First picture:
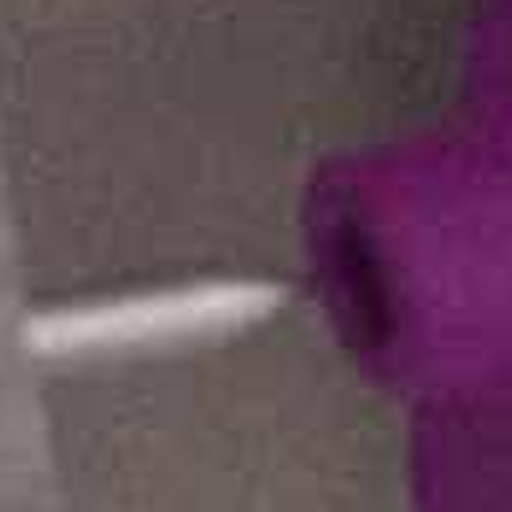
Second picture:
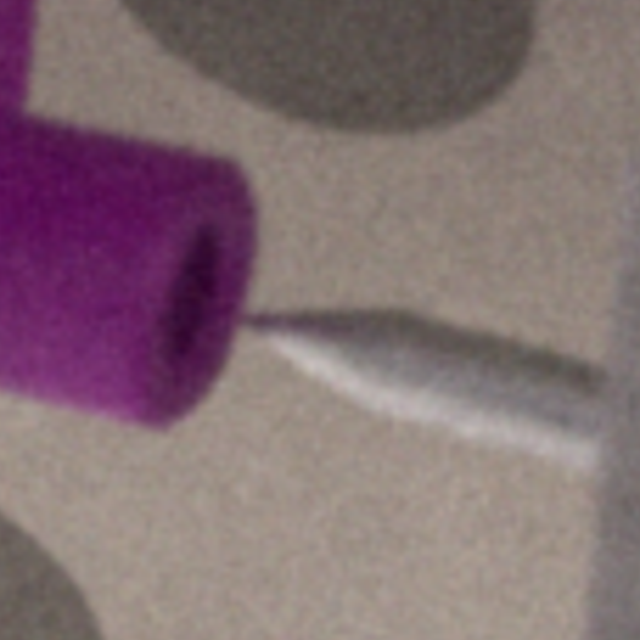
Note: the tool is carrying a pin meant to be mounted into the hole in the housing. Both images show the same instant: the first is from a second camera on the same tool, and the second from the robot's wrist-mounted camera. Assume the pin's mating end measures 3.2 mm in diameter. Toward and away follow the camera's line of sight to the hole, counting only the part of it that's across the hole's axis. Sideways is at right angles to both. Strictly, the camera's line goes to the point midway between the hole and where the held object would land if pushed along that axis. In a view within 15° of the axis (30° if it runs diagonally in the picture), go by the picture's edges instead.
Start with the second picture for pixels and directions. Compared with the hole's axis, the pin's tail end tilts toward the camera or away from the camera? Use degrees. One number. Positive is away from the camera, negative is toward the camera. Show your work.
If it were straight, the pin would be seen about 69° from end-on
It's seen about 75° from end-on
Its tail end leans 75 - 69 = 6° away from the camera, so its tip points toward the camera
Answer: 6
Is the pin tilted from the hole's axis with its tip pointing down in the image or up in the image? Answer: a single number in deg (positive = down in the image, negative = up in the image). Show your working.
Tip at (247, 318)
10 mm back along its center line: (536, 402)
If it were straight, that would be at (532, 384)
The difference has a component of 16.2 px down in the image
At about 33.65 px/mm, that's 16.2 / 33.65 = 0.5 mm
Its tail end leans asin(0.5 / 10) = 3° that way, so its tip points up in the image
Answer: -3
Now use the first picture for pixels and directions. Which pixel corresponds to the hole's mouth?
(353, 280)
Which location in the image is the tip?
(318, 285)
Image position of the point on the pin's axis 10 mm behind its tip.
(66, 330)
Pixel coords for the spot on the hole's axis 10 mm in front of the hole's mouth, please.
(103, 352)
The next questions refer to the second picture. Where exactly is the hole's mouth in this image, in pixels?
(204, 294)
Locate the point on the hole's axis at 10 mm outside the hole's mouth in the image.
(488, 359)
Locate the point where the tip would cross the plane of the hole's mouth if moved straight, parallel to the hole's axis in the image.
(204, 308)
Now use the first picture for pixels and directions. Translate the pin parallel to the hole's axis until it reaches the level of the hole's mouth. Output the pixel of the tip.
(356, 274)
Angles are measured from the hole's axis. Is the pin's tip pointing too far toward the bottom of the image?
Yes
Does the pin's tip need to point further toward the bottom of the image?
No
